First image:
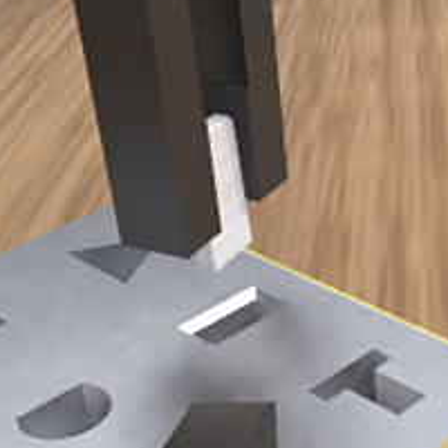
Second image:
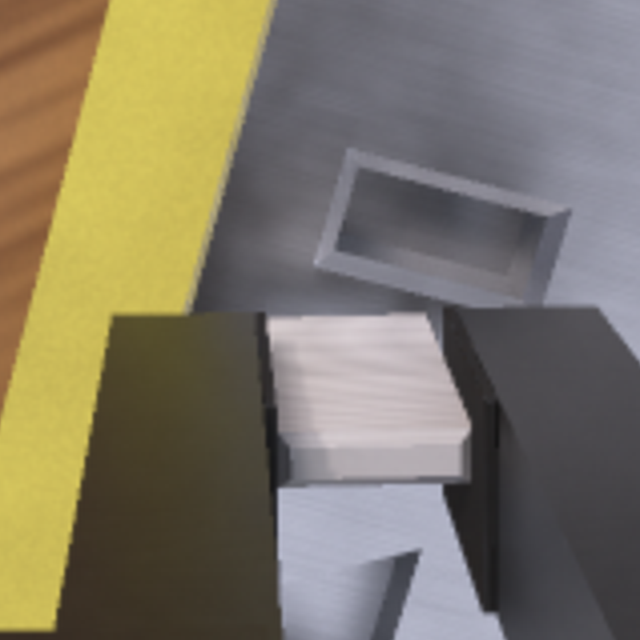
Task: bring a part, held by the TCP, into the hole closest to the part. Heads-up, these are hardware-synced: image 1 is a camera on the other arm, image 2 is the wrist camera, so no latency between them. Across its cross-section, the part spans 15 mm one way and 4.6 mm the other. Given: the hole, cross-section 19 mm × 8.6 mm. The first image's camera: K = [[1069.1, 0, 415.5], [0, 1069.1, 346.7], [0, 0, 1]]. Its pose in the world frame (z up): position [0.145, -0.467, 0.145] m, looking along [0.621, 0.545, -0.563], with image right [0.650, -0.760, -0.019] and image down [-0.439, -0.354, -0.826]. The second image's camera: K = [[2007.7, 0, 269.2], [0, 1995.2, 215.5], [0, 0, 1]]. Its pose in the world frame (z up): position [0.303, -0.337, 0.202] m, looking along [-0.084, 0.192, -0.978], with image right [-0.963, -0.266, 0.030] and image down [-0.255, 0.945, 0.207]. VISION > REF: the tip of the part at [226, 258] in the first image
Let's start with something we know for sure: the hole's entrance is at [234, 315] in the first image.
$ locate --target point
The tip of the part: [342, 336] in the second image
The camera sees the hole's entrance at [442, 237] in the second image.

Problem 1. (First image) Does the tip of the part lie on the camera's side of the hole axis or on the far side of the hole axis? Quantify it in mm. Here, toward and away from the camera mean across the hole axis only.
far side, 12.6 mm
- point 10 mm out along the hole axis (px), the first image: [229, 277]
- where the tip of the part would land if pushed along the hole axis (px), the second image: [337, 315]
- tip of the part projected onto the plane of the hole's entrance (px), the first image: [230, 287]
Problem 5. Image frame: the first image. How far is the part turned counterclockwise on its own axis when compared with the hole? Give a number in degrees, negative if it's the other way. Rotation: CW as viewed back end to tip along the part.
16
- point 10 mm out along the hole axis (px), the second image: [455, 261]
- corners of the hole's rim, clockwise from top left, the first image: [189, 326], [253, 292], [278, 304], [215, 340]
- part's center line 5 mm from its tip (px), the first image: [223, 239]
